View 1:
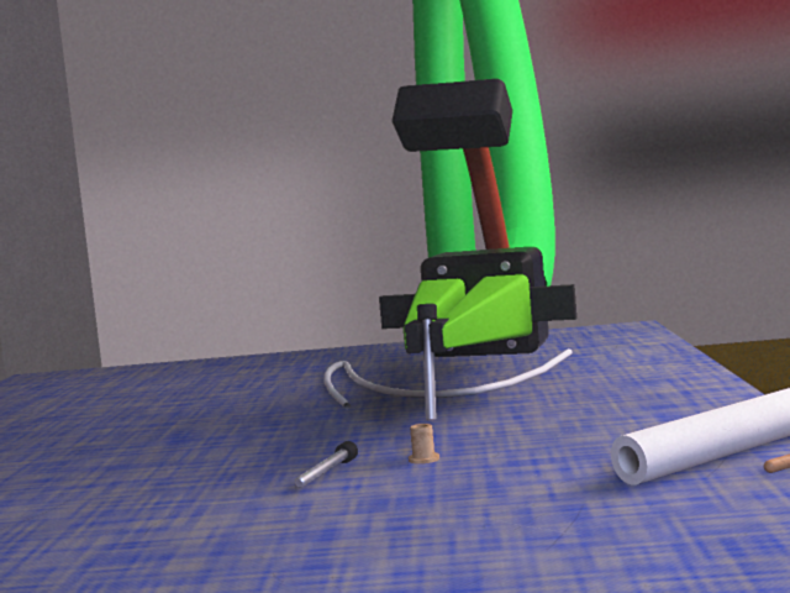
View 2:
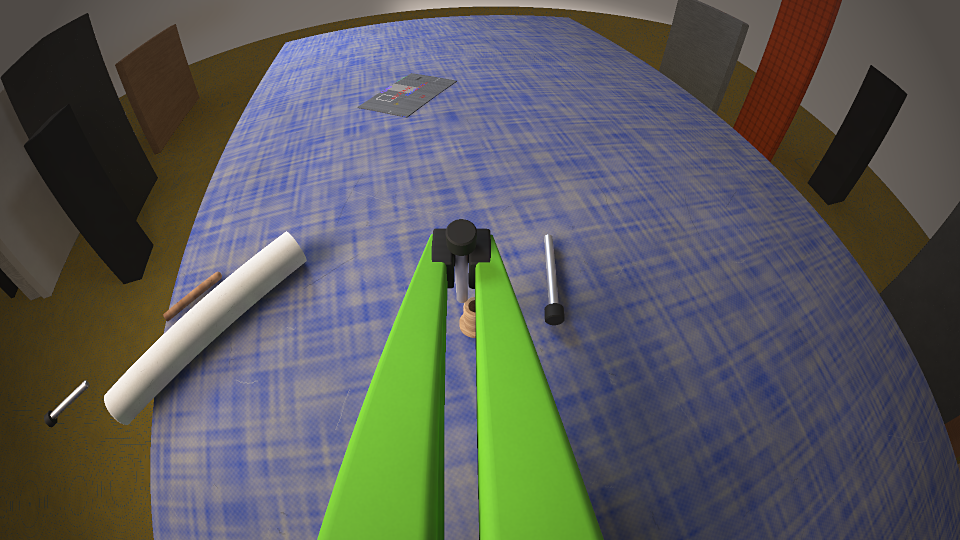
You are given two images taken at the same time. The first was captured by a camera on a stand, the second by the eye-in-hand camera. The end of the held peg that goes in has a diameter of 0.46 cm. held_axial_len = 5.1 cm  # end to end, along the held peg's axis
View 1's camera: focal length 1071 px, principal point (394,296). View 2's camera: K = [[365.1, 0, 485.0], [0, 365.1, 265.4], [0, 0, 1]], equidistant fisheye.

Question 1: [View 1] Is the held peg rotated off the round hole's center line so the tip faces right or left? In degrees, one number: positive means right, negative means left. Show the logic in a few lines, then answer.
Tip at (431,420)
50 mm back along its center line: (426,306)
If it were straight, that would be at (420,307)
The difference has a component of 6.2 px right
At about 2.28 px/mm, that's 6.2 / 2.28 = 2.7 mm
Its upper end leans asin(2.7 / 50) = 3° that way, so its tip points left
So: -3
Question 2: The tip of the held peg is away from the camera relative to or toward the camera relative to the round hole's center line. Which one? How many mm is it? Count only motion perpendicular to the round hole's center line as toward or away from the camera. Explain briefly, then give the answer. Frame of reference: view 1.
View 1: tip at (431,420), round hole at (420,426)
View 2: tip at (462,298), round hole at (475,306)
Let g be the gap along the axis, d the offset away from view 1's camera, and s the offset to the right in view 1
s ≈ 4.7 mm
In view 1 it looks 2.1 mm out along the axis: 0.97 g + 0.23 d = 2.1
In view 2 it looks 2.9 mm out along the axis: 0.53 g - 0.8 d - 0.28 s = 2.9
Solving: g = 3.0 mm, d = -3.3 mm
So: 3.3 mm toward
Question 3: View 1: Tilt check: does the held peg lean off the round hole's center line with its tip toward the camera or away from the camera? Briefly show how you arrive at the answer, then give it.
If it were straight, the held peg would be seen about 77° from end-on
It's seen about 89° from end-on
Its upper end leans 89 - 77 = 12° away from the camera, so its tip points toward the camera
So: Toward
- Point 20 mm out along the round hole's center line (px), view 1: (416,381)
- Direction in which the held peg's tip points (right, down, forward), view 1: [0.03, 1.00, -0.09]
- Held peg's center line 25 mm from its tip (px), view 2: (461,271)
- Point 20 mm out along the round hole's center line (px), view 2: (476,276)
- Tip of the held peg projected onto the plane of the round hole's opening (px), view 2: (462,302)
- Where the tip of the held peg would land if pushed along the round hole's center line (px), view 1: (431,426)
